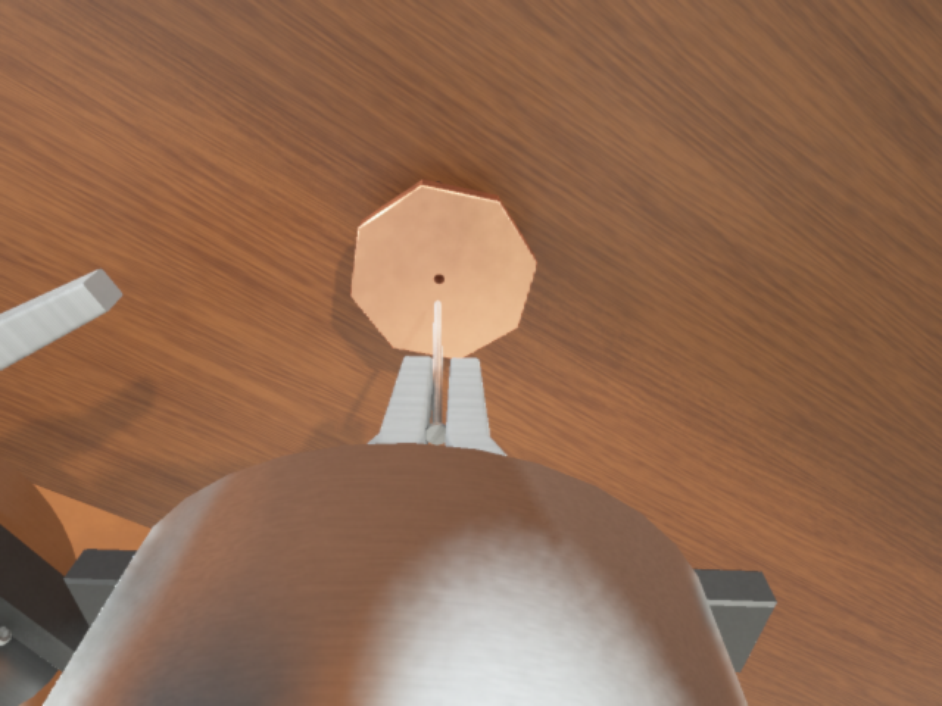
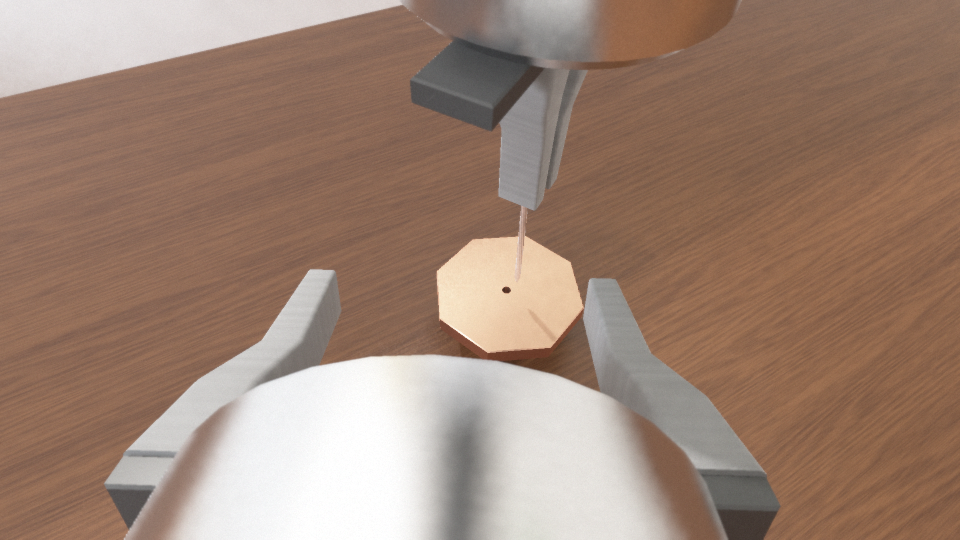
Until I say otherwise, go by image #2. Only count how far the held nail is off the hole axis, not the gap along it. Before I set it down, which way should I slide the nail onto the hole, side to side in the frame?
Left
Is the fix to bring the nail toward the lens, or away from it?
Away from the lens, 1.5 mm.
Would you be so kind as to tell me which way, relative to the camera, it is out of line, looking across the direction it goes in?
Toward the camera
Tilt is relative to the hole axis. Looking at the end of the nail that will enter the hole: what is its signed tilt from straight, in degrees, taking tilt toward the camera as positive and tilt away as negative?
2°
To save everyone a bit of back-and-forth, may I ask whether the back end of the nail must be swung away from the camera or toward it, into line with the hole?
Toward
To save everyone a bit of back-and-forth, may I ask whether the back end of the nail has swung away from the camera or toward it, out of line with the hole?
Away
